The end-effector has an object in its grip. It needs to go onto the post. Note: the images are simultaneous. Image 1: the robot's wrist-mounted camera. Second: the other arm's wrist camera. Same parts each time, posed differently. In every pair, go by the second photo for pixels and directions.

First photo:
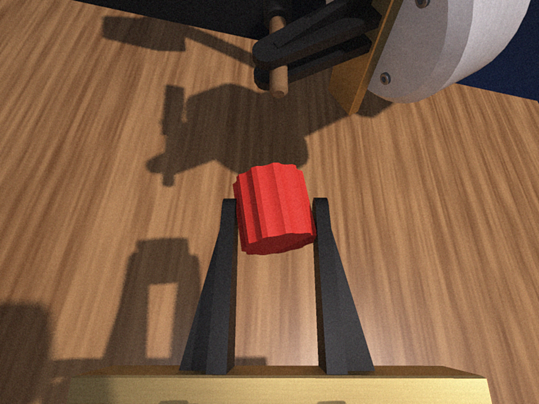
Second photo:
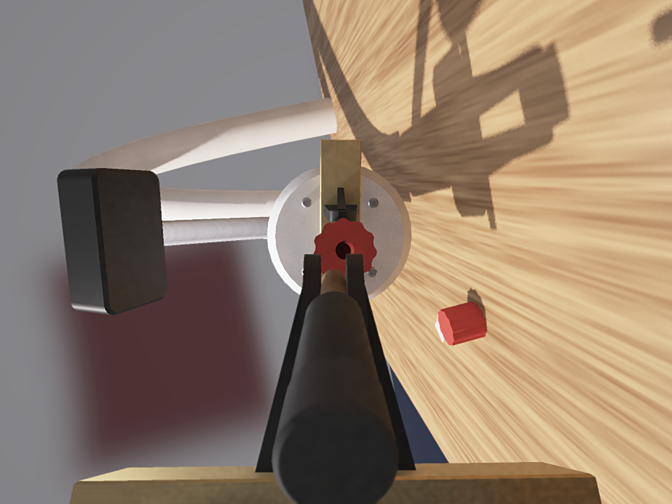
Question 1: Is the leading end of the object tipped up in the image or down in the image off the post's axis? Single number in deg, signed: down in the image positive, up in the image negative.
-9
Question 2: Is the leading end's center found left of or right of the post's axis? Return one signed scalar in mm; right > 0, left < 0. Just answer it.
4

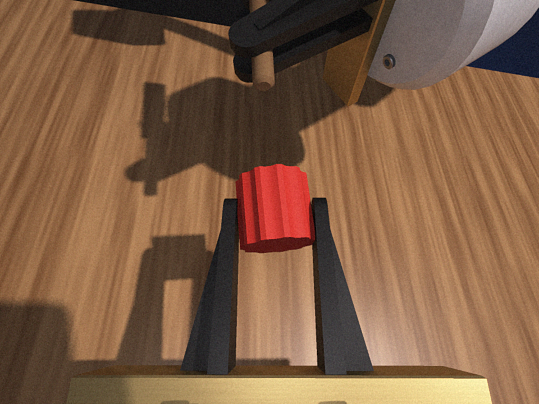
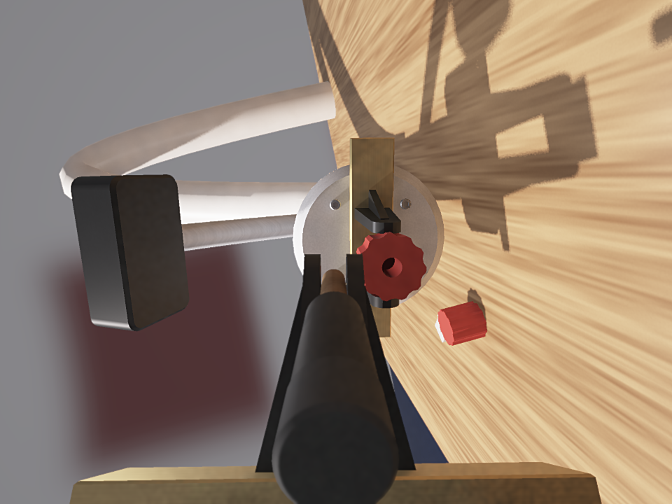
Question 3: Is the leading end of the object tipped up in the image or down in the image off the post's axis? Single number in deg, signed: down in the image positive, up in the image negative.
-3
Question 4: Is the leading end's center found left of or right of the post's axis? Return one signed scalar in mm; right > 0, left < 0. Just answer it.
19

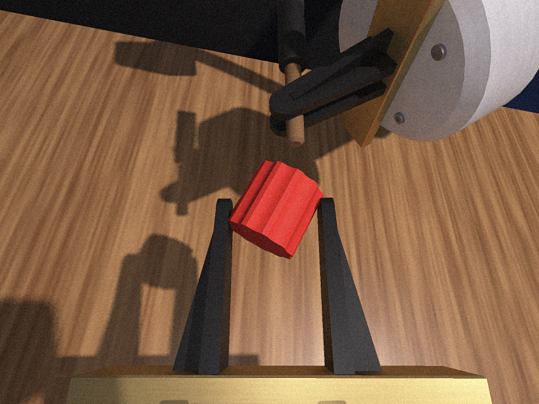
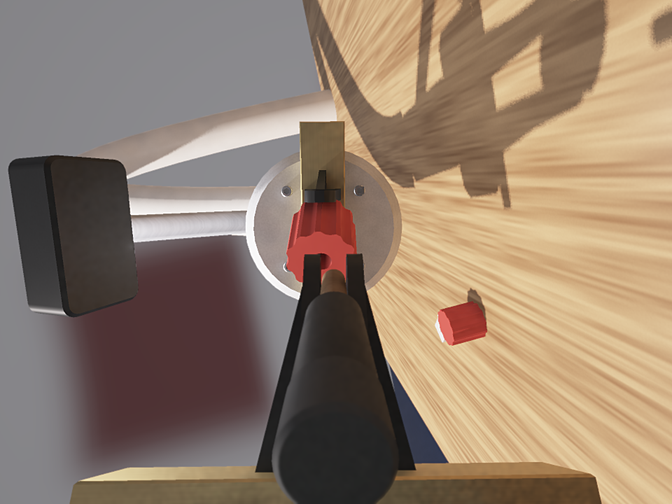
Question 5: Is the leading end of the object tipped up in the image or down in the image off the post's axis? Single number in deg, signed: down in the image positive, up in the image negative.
28
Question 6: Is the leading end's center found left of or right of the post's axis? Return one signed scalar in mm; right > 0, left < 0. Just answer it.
-4

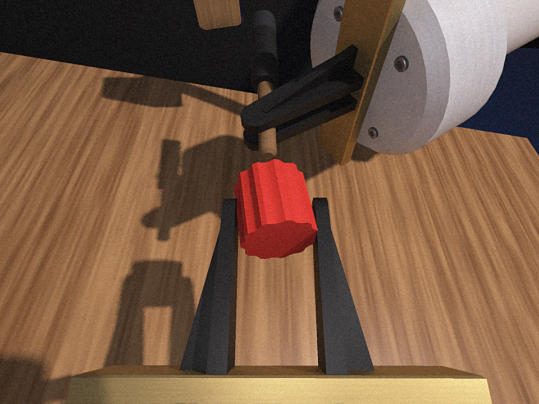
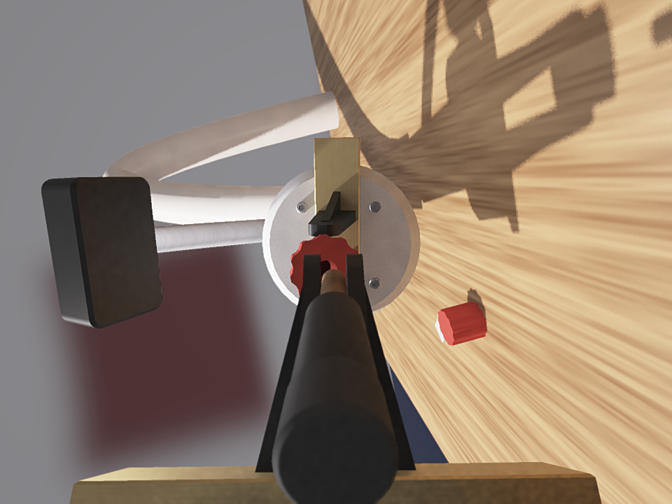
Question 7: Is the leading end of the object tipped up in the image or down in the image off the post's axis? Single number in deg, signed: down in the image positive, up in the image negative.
-7
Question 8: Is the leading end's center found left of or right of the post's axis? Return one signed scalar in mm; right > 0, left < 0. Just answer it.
-2

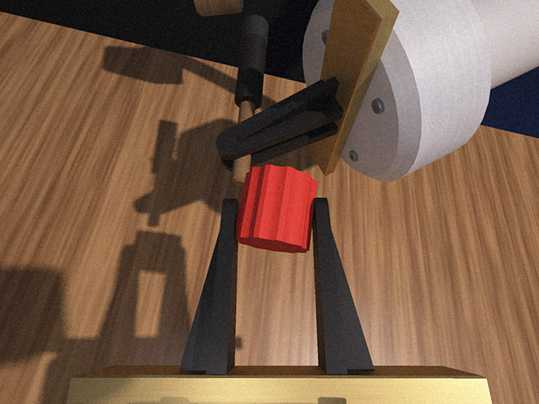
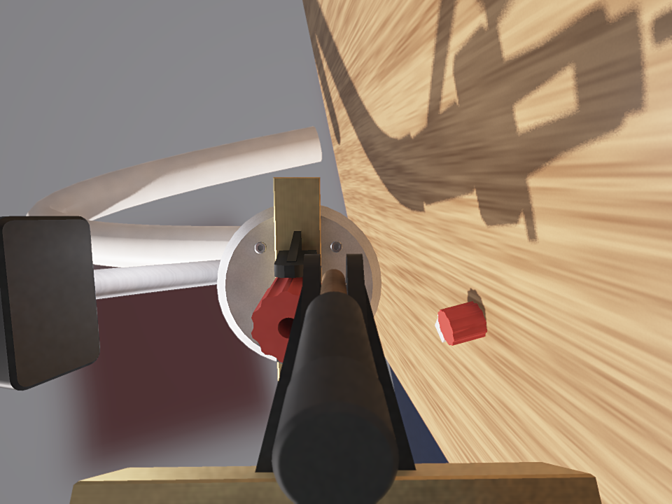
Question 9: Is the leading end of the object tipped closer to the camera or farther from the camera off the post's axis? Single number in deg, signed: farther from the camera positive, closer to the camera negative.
6
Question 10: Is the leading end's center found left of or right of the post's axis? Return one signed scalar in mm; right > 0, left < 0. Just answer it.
-9
